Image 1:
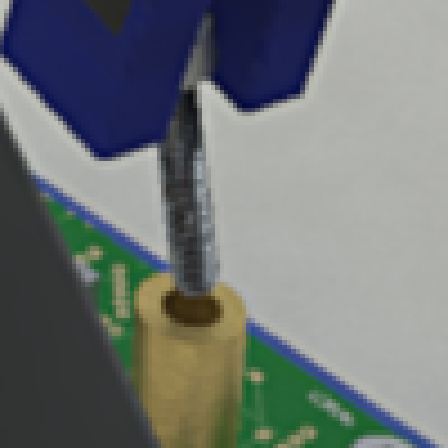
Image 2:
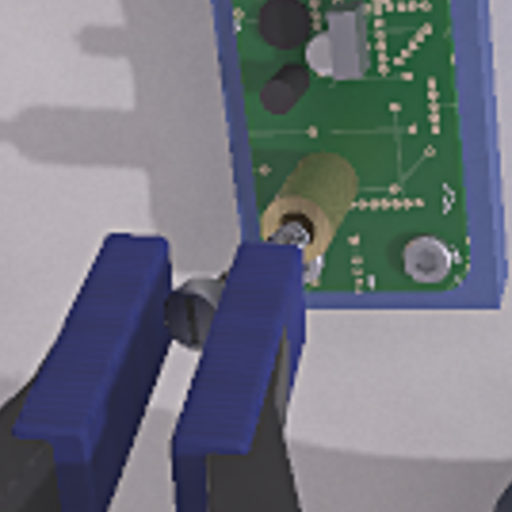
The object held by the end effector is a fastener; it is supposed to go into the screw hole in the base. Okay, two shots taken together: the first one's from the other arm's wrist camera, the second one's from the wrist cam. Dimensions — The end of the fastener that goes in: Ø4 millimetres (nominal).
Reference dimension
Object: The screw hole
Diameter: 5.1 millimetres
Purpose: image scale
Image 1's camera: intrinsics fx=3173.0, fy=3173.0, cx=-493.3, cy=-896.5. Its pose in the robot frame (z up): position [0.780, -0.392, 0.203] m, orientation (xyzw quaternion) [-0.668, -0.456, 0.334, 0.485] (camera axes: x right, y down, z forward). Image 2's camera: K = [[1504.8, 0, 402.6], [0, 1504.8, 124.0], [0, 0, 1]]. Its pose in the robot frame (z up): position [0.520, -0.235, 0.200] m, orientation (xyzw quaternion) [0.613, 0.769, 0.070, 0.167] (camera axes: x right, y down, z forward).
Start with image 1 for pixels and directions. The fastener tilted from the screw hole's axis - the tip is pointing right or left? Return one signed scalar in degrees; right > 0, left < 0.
8

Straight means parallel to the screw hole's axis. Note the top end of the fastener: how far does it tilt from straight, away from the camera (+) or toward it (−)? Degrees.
-7°
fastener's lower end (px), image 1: (195, 278)
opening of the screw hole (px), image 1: (191, 306)
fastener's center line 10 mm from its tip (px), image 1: (184, 182)
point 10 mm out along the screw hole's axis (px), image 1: (199, 203)
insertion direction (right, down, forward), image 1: [0.00, 0.95, 0.31]
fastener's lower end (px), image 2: (294, 236)
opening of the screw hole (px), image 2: (295, 230)
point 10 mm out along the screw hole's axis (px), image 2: (275, 261)
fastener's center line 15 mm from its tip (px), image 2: (239, 282)
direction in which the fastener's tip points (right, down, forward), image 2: [0.35, -0.28, 0.89]
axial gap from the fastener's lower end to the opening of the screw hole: 3 mm
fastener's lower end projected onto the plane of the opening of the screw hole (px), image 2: (298, 229)
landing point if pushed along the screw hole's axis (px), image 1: (193, 303)
